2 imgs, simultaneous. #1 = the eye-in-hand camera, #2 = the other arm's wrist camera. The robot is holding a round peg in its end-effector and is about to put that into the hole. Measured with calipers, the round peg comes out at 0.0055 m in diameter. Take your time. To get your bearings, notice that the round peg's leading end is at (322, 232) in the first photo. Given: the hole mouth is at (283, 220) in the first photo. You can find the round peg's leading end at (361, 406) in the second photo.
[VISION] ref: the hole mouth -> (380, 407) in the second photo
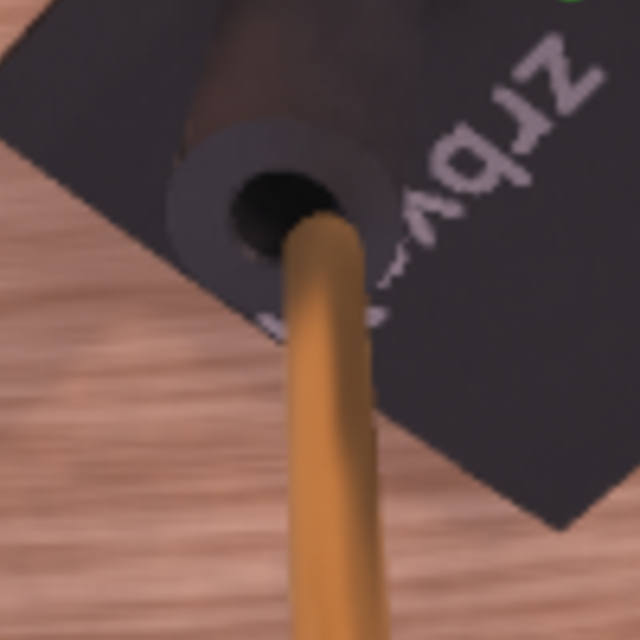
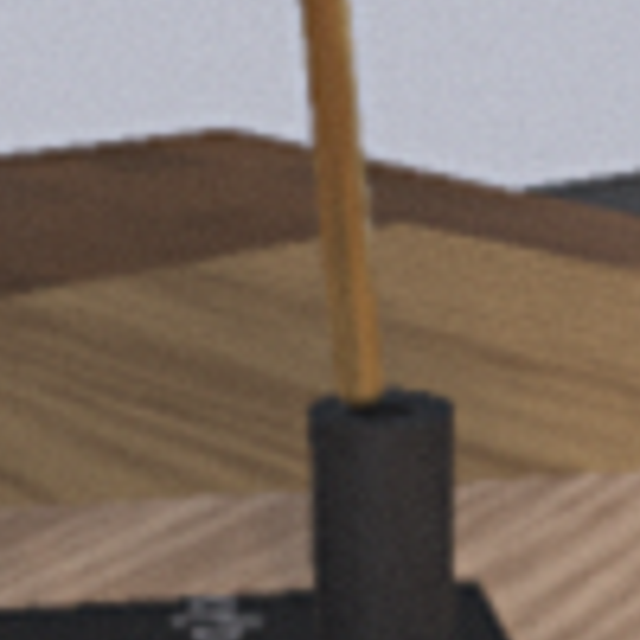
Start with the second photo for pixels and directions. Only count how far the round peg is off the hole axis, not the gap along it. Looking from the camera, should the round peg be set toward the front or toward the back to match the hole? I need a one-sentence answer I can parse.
It should be set toward the back.
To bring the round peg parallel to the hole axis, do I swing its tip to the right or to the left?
left
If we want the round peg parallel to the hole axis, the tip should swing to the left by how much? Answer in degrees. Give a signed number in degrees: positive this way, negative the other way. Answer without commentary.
4
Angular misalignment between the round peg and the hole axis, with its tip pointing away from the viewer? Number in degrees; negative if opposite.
5
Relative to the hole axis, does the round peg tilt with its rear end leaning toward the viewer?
yes
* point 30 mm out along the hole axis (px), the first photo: (232, 491)
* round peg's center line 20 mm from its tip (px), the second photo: (346, 239)
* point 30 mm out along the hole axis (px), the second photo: (376, 149)
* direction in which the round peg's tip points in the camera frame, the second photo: [0.10, 0.94, 0.33]
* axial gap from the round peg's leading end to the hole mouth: 0.7 mm
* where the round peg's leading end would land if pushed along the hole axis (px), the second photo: (361, 412)
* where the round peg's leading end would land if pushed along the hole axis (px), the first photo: (323, 227)
